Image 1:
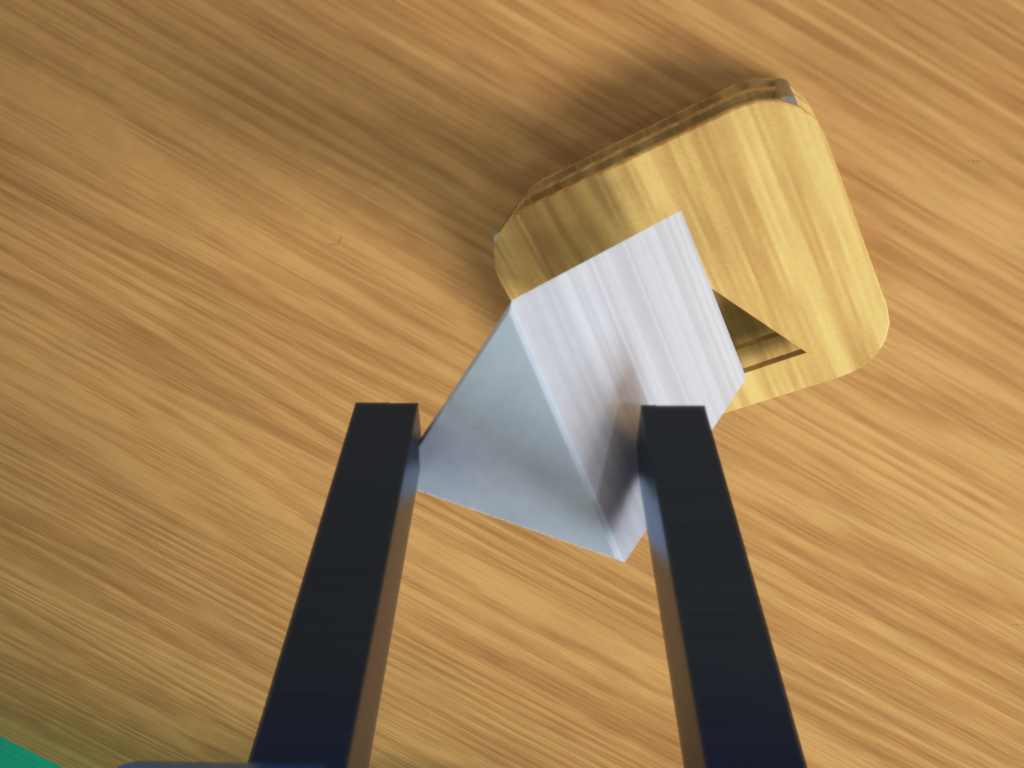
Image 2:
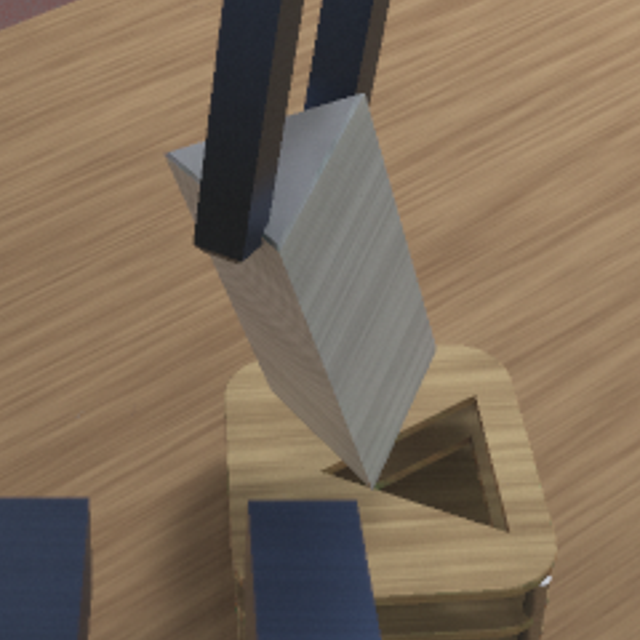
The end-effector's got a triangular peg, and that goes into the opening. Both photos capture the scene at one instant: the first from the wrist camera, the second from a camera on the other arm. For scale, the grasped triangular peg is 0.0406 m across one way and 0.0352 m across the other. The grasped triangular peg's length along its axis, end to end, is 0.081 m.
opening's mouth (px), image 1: (696, 340)
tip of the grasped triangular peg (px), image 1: (667, 310)
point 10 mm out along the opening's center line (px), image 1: (695, 358)
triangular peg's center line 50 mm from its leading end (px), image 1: (584, 382)
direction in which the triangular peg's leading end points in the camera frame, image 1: [0.47, -0.34, 0.82]
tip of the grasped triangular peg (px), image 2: (359, 410)
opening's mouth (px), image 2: (434, 464)
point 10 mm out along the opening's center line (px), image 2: (436, 434)
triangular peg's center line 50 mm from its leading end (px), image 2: (307, 270)
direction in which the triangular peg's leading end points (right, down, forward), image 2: [0.34, 0.55, 0.76]
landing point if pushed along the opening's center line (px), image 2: (358, 466)
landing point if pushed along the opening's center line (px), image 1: (671, 279)
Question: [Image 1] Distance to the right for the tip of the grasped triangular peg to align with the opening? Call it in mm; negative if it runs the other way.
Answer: +7
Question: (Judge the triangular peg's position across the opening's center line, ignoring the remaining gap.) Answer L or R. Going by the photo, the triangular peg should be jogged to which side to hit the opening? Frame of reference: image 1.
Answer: R
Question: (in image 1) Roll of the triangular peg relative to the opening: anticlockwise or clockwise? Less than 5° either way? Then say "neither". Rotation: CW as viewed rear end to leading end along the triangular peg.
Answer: clockwise
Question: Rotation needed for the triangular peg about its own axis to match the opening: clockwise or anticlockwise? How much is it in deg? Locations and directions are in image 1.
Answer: anticlockwise, 29.6°
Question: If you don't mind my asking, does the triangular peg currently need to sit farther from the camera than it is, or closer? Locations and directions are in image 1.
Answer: farther
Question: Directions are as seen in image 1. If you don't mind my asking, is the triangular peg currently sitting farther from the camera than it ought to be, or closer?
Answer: closer
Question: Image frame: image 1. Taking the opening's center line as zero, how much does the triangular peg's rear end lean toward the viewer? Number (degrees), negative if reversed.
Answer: +8.6
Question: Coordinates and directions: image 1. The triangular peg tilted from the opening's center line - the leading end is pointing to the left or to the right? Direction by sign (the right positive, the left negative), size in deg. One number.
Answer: +14.8
